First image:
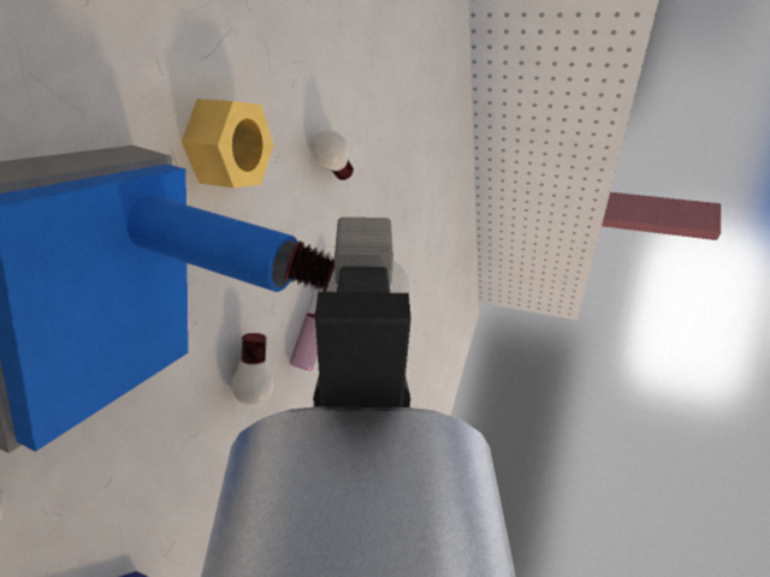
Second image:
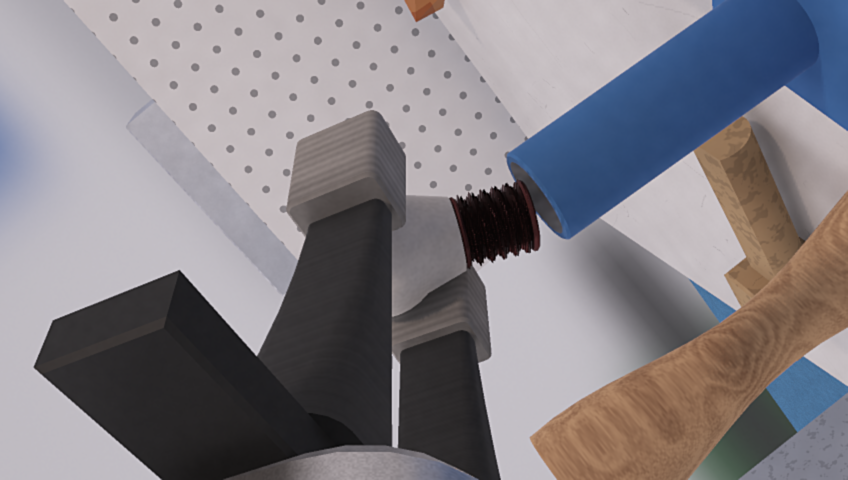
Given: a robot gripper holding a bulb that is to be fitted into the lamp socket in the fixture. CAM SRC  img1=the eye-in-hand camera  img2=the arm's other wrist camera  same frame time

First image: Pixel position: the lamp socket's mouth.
(285, 264)

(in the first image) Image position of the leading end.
(291, 259)

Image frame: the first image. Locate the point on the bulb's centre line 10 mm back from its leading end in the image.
(325, 272)

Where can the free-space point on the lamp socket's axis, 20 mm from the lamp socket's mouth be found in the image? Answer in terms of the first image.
(350, 284)

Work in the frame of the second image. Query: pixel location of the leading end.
(530, 215)

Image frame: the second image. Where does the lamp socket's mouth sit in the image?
(536, 197)

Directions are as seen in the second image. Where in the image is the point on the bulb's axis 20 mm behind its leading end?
(406, 246)

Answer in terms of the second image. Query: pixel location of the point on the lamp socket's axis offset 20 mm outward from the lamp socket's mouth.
(431, 271)

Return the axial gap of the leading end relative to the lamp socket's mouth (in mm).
2.1 mm

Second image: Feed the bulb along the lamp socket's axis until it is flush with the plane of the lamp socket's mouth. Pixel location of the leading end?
(540, 207)

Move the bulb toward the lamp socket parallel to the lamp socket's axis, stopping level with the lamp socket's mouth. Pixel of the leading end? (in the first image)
(284, 257)

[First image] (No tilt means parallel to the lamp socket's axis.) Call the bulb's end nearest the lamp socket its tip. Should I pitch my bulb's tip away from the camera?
Yes.

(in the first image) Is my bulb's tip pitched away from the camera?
No.

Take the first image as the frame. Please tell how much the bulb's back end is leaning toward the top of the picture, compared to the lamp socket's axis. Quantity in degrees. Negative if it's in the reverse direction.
-4

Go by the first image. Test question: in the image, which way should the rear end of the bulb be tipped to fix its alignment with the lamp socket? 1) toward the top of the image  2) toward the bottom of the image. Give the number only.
1

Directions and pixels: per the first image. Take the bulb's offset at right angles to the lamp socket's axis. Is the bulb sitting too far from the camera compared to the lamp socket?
No

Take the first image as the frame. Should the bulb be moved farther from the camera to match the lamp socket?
Yes
